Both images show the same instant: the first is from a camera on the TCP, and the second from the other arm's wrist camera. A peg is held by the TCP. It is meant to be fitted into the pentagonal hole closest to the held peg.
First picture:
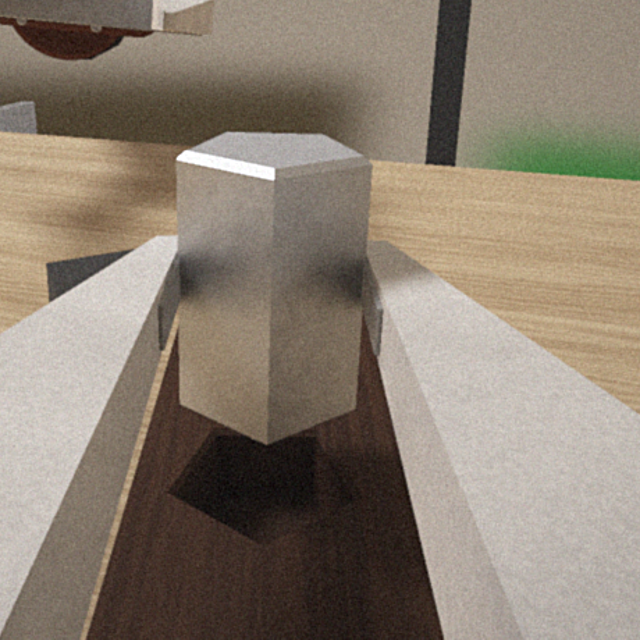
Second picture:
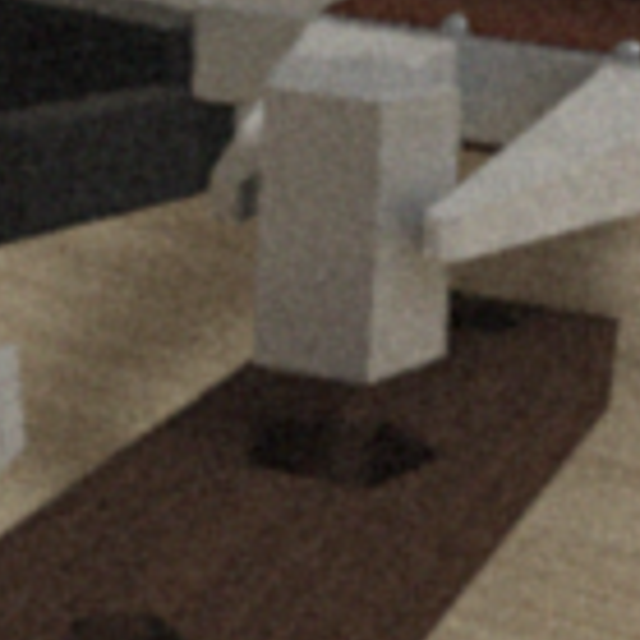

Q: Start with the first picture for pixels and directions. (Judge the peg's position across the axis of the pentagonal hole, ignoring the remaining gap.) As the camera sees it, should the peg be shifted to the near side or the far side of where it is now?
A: the near side
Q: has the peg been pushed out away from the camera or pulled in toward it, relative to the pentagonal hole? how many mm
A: pushed out away from the camera, 0.9 mm
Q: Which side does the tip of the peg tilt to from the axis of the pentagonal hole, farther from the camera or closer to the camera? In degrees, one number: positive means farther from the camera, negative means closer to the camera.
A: 0
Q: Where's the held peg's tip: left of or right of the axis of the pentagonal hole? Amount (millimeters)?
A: 0.1 mm right
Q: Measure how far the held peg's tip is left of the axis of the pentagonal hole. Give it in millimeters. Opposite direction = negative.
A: -0.1
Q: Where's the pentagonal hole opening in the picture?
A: (265, 474)
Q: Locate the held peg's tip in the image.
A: (267, 397)
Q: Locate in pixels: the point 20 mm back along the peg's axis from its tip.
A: (270, 287)
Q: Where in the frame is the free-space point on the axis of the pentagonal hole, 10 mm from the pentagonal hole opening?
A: (266, 424)
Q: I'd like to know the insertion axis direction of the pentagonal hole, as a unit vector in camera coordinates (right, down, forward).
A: [-0.02, 0.95, 0.31]
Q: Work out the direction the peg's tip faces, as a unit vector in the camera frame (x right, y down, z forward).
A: [-0.03, 0.95, 0.31]
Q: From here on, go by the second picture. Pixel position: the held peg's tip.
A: (341, 355)
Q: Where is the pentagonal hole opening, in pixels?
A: (339, 445)
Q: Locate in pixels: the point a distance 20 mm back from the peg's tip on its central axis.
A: (348, 226)
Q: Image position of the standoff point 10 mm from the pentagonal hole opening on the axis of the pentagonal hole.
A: (342, 383)
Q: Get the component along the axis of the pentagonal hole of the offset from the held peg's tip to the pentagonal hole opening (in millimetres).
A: 14.7
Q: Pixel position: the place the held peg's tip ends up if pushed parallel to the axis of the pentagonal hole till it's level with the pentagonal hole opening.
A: (336, 447)
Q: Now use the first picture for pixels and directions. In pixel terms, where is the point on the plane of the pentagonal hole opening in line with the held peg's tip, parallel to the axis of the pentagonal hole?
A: (266, 471)
